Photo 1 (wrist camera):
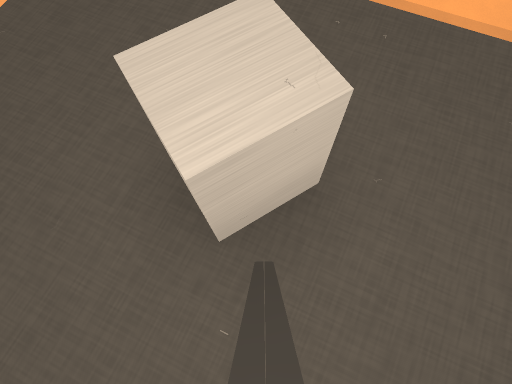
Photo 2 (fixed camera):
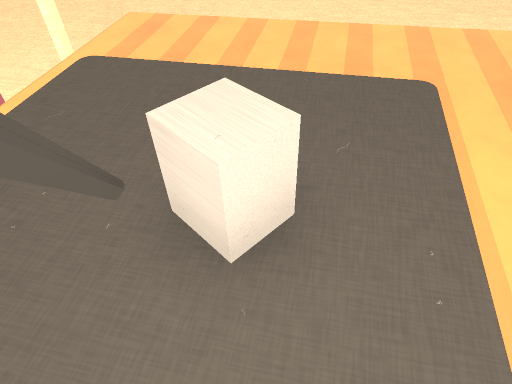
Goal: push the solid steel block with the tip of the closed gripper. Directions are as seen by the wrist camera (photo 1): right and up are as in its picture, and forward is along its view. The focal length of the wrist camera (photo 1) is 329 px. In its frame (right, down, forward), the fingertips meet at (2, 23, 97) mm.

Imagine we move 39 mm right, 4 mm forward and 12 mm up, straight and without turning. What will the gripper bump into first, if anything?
Nothing

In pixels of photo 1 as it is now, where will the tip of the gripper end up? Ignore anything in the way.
(391, 227)

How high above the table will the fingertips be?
36 mm
